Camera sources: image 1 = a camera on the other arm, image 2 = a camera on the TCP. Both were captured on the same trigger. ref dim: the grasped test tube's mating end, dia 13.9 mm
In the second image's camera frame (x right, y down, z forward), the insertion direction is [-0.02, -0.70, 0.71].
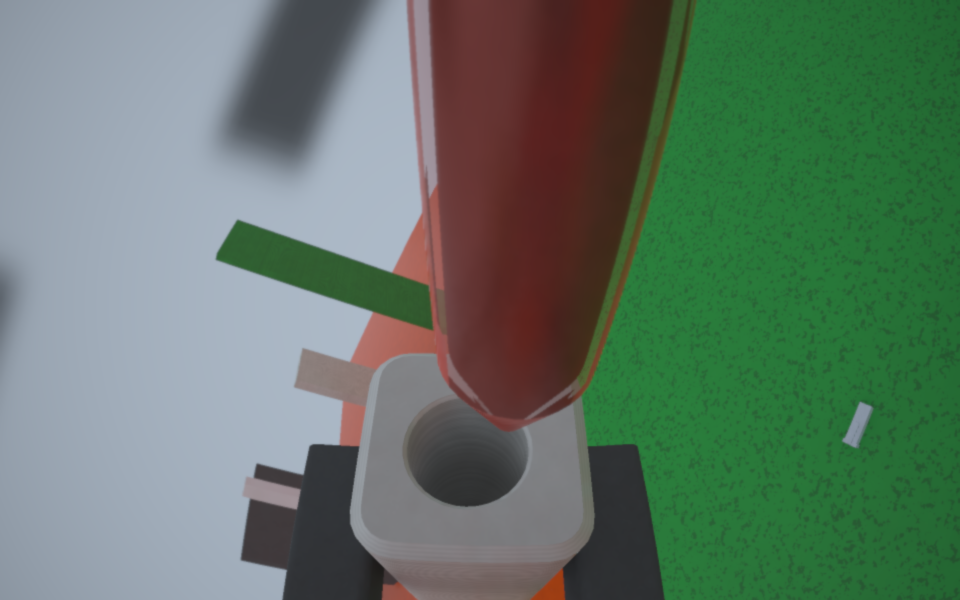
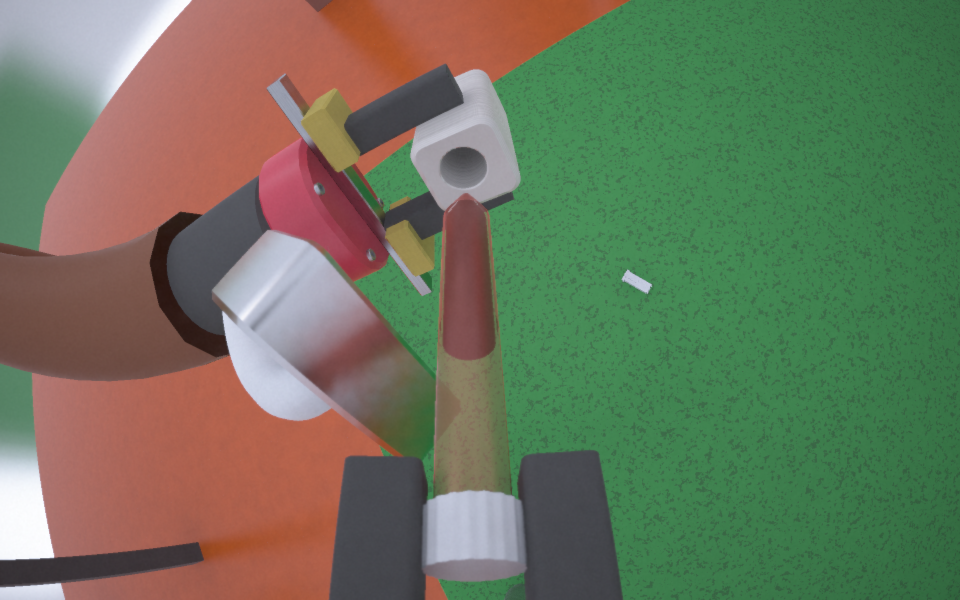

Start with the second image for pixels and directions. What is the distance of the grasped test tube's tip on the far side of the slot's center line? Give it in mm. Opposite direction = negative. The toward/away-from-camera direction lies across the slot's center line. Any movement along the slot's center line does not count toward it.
4.7

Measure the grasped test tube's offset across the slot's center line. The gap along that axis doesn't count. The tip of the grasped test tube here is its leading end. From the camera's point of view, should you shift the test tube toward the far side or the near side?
The near side

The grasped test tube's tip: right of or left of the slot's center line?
right
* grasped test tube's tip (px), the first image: [508, 417]
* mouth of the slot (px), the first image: [467, 447]
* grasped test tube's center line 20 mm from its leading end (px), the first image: [524, 286]
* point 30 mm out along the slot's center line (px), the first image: [463, 281]
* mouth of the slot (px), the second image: [463, 168]
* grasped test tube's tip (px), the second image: [465, 197]
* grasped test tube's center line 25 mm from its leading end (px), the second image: [466, 244]
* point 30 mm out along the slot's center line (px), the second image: [464, 218]
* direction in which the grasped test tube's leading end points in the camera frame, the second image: [-0.02, -0.70, 0.71]
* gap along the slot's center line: 10.9 mm
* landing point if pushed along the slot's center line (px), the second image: [465, 181]
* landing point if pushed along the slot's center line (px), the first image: [503, 457]
